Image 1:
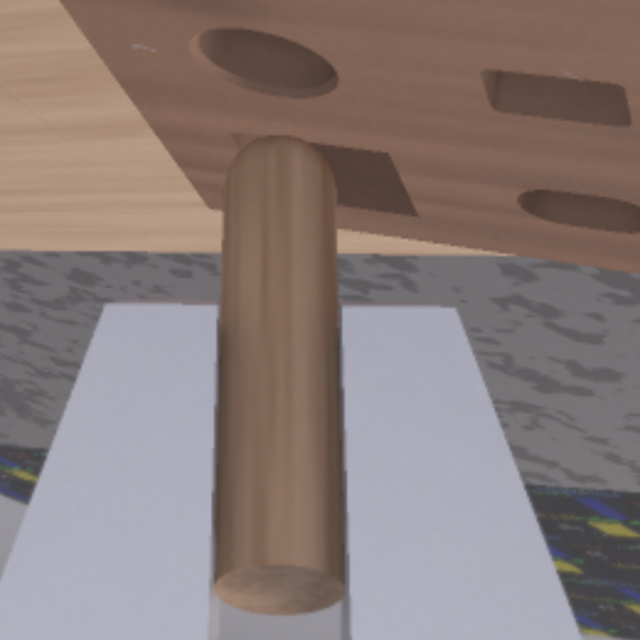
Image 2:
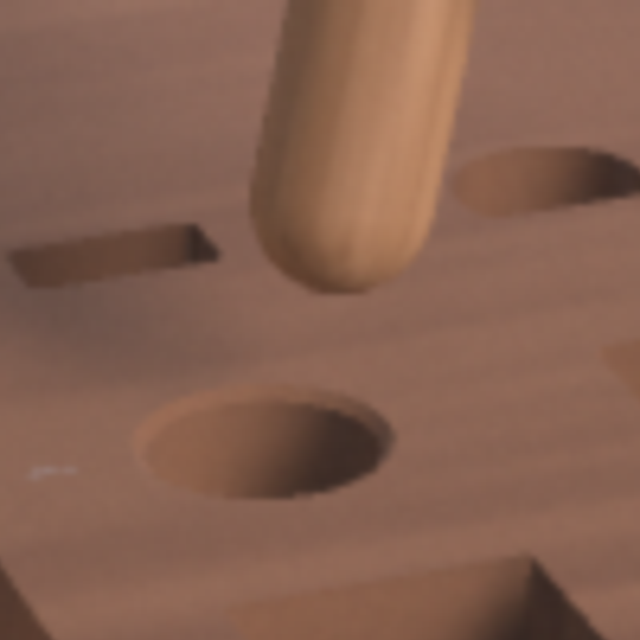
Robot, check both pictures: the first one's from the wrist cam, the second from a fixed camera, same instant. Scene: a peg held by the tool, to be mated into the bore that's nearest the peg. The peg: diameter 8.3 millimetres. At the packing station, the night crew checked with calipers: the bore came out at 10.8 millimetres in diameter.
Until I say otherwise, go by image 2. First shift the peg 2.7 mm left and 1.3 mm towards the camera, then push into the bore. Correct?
No. Tilt the peg's rear end 12 degrees left and 15 degrees towards the camera, pivoting on its leading end. Then make that move, and guide it straight in.
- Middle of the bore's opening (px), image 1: (263, 64)
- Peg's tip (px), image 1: (279, 145)
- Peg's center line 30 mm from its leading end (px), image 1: (279, 528)
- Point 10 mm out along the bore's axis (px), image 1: (231, 183)
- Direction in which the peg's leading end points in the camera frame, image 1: [0.04, -0.76, 0.65]
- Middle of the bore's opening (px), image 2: (263, 440)
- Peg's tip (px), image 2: (323, 291)
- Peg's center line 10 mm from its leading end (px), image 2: (369, 65)
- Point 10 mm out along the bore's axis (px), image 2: (261, 233)
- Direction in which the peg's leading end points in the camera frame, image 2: [-0.18, 0.91, 0.36]
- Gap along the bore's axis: 6.6 mm
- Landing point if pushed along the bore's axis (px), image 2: (323, 427)
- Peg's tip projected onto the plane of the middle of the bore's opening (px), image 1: (299, 66)
